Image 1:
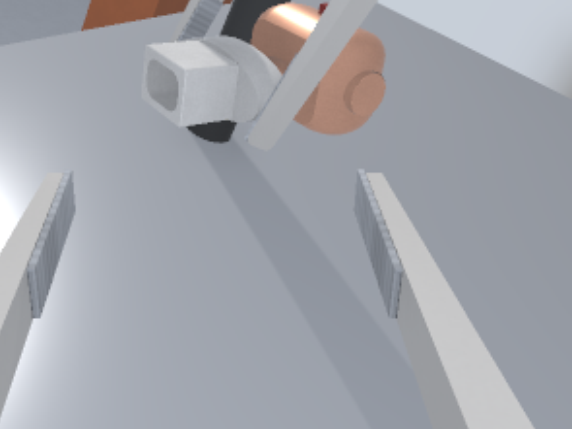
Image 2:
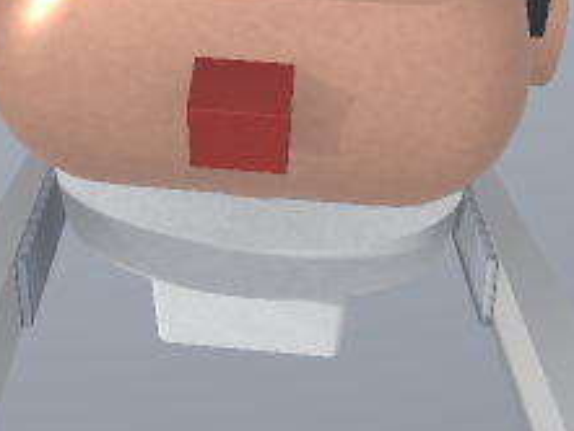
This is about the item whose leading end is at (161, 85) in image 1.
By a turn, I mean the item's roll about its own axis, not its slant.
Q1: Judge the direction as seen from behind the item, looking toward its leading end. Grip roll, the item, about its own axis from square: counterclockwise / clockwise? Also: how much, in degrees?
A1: Clockwise, 5°
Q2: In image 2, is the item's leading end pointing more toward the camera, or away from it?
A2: Away
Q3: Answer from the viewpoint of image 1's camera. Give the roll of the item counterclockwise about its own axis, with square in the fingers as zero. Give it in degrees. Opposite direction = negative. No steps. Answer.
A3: 5
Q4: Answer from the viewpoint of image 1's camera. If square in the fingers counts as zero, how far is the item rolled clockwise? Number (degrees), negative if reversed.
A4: -5
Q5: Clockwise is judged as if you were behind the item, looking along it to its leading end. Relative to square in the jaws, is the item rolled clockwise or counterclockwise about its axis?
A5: Clockwise
